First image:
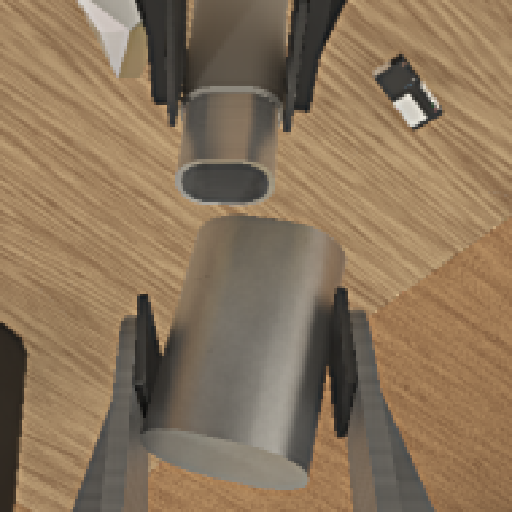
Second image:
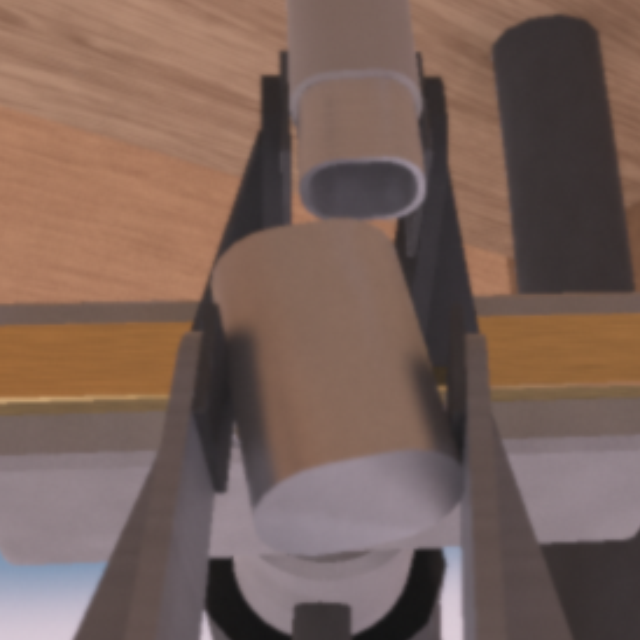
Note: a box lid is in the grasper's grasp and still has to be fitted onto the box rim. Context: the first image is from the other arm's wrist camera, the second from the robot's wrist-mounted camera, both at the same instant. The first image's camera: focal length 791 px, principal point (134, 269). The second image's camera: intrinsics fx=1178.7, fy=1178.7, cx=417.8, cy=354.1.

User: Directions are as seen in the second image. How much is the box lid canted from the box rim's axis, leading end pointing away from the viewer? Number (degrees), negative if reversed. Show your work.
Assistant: If it were straight, the box lid would be seen about 50° from end-on
It's seen about 48° from end-on
Its rear end leans 50 - 48 = 2° toward the viewer, so its leading end points away from the viewer
=> 2

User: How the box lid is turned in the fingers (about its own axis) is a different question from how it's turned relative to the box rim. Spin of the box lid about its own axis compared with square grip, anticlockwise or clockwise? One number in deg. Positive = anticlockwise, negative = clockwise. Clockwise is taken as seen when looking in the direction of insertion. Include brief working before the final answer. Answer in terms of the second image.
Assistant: Across its leading end, its midline runs from (212, 289) to (395, 258)
Square in the fingers, that would run from (212, 289) to (395, 258)
So it's rolled about 0°
=> 0

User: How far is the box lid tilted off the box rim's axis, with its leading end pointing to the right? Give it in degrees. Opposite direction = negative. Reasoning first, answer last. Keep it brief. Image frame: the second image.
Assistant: Leading end at (304, 273)
30 mm back along its center line: (354, 477)
If it were straight, that would be at (313, 489)
The difference has a component of 42.1 px to the right
At about 9.4 px/mm, that's 42.1 / 9.4 = 4.5 mm
Its rear end leans asin(4.5 / 30) = 9° that way, so its leading end points to the left
=> -9

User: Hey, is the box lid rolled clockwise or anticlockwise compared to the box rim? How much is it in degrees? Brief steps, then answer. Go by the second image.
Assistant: Across its leading end, its midline runs from (212, 289) to (395, 258)
Matched to the box rim, that would run from (212, 289) to (395, 258)
So it's rolled about 0°
=> 0°
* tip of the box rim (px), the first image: (224, 183)
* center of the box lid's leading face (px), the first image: (270, 250)
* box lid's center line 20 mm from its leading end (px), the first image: (243, 368)
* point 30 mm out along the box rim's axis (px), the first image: (210, 346)
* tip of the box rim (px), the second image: (362, 190)
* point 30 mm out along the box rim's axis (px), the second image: (378, 382)
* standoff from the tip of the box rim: 13.1 mm
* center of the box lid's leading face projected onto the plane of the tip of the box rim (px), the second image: (301, 194)
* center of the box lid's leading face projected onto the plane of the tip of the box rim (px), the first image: (273, 183)

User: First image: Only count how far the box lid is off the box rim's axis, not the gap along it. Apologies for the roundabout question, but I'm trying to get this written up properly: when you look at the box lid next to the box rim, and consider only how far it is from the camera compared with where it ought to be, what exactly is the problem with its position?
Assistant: It's too close to the camera

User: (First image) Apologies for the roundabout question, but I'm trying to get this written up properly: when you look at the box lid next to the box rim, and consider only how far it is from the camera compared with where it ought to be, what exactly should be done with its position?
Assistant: Move it farther from the camera

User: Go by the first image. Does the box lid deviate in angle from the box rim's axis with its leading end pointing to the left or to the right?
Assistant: right
